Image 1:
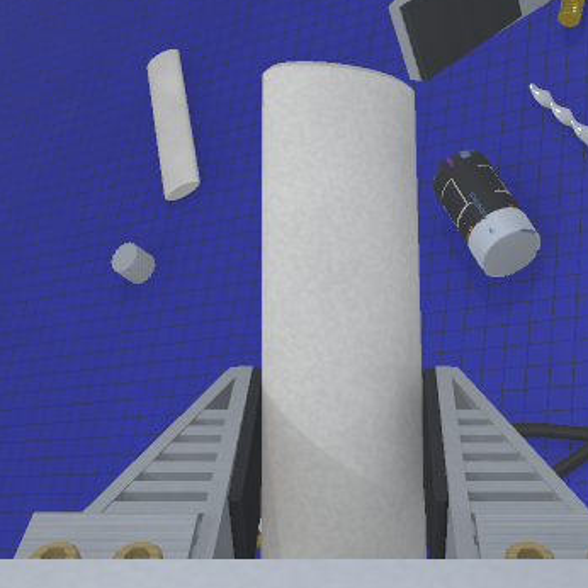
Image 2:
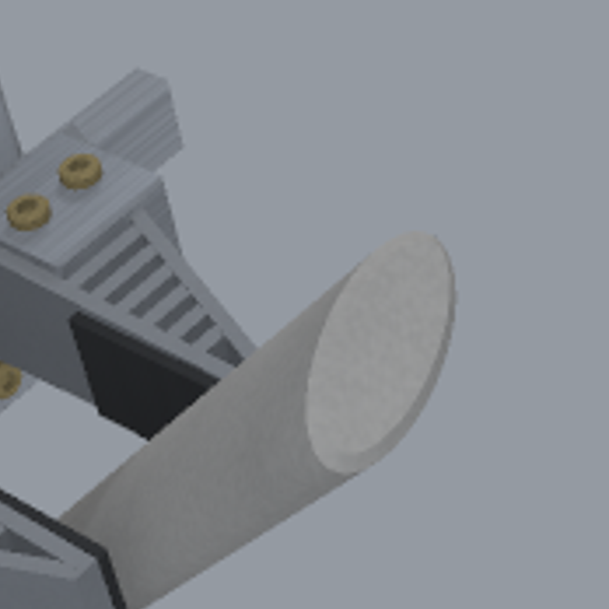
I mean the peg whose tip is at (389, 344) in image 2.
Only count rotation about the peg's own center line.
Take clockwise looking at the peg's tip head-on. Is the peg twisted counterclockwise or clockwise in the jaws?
Counterclockwise
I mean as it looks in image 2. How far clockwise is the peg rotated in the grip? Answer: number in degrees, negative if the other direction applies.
-20
